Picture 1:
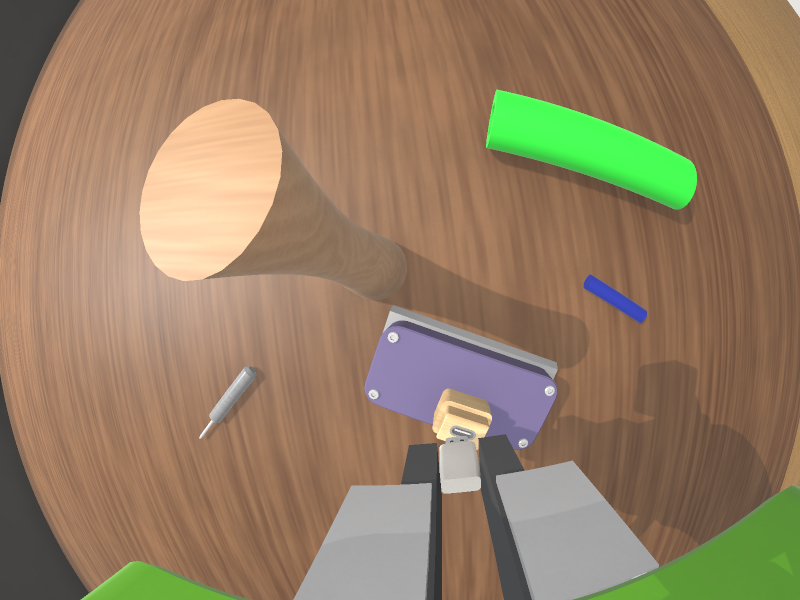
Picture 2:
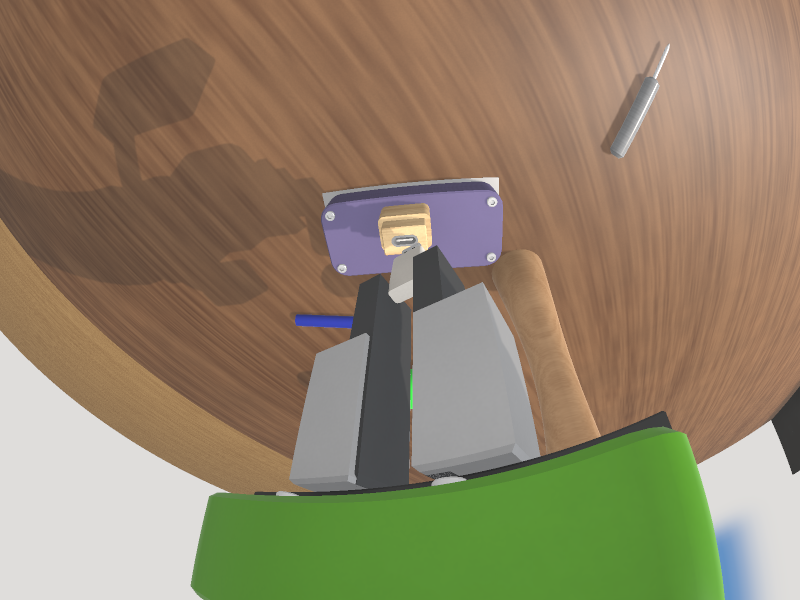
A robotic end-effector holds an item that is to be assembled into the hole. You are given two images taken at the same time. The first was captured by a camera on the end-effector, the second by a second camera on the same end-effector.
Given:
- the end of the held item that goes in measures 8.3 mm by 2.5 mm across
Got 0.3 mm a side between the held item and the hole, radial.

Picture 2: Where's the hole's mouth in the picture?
(404, 240)
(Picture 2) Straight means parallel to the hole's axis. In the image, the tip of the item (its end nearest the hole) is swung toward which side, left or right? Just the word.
right
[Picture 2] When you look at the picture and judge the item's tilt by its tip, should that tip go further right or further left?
The tip should go further left.
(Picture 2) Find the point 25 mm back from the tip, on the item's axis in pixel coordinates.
(407, 285)
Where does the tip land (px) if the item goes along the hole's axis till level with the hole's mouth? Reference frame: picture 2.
(411, 241)
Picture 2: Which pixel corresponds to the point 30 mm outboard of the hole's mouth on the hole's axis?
(401, 280)
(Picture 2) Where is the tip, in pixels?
(411, 248)
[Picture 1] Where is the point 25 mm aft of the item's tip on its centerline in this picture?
(460, 479)
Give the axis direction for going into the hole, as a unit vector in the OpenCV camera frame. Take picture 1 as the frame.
[0.15, -0.11, 0.98]
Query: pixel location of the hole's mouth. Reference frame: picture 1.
(462, 433)
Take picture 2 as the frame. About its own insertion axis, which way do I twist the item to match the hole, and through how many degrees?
Clockwise, through 26 degrees.
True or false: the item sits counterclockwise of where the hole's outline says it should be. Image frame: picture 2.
True.
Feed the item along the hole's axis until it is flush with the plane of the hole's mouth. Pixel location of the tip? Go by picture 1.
(456, 430)
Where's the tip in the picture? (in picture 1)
(456, 439)
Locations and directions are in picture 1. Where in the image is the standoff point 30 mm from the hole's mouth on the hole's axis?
(465, 479)
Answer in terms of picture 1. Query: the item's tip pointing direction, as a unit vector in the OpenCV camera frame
[0.11, -0.10, 0.99]
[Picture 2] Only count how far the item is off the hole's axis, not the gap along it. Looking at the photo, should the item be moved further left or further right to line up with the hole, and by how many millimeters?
Further left, 2.9 mm
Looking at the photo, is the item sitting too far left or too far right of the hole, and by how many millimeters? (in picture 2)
Too far right, 2.9 mm
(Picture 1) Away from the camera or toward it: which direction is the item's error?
Toward the camera.
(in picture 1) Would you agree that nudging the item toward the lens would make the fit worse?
Yes
